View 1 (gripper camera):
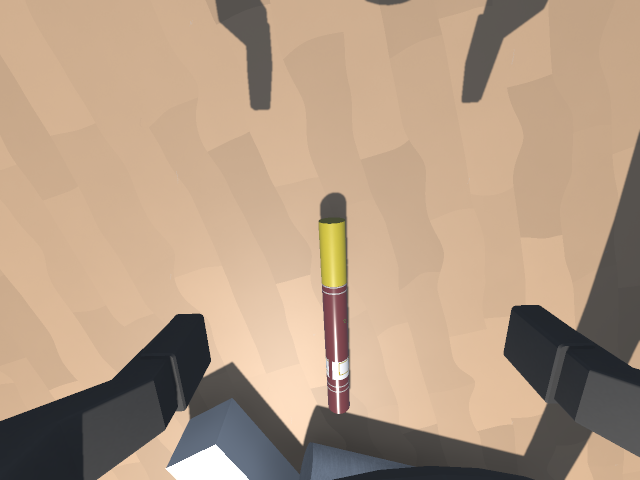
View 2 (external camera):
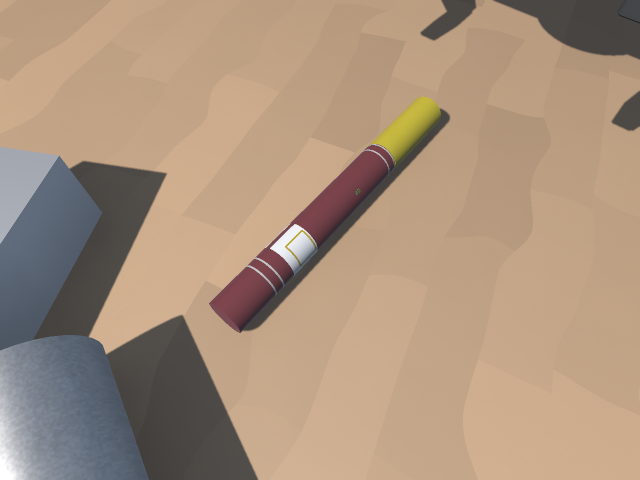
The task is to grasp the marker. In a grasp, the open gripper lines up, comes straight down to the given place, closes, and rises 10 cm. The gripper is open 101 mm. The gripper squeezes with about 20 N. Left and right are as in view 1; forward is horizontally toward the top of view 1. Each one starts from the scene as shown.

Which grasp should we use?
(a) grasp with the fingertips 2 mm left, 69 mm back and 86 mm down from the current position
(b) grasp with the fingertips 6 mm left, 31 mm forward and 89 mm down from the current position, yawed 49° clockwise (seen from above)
(a)

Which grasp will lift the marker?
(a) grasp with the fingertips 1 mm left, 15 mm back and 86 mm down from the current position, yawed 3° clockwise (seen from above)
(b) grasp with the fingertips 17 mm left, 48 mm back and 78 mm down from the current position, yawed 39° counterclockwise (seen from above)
(a)

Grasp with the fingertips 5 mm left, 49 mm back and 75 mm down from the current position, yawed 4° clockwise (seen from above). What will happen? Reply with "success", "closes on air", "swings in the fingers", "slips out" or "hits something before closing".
closes on air
